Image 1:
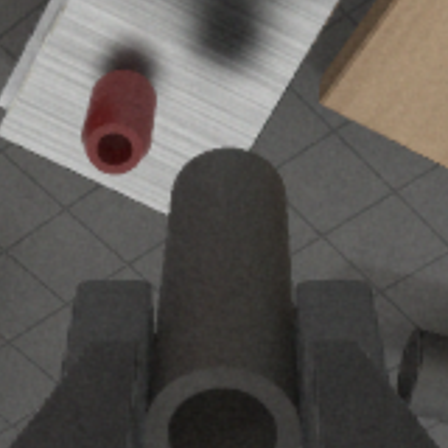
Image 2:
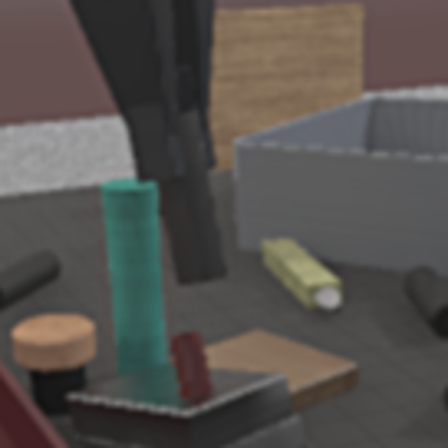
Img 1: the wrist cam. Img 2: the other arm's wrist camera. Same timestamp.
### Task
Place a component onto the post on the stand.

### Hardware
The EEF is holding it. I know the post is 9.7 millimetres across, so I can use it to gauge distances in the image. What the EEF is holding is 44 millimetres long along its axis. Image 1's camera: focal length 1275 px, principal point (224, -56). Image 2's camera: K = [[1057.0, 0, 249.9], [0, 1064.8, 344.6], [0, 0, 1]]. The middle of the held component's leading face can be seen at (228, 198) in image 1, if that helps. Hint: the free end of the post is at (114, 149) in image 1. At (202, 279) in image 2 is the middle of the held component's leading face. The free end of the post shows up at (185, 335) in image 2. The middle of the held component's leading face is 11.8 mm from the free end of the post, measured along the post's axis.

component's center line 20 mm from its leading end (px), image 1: (226, 287)
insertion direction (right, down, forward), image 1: [0.00, -0.30, 0.95]
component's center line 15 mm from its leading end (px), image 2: (191, 224)
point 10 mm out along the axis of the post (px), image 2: (178, 297)
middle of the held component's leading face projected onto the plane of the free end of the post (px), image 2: (210, 321)
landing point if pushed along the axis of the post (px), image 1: (228, 154)

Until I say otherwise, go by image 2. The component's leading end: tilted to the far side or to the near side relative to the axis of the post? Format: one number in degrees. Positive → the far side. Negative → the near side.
1

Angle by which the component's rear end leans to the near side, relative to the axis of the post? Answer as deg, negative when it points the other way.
1

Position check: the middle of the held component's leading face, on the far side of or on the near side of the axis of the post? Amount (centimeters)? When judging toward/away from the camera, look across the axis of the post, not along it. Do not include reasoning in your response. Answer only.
1.34 cm to the far side

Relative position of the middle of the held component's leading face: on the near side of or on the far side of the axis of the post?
far side
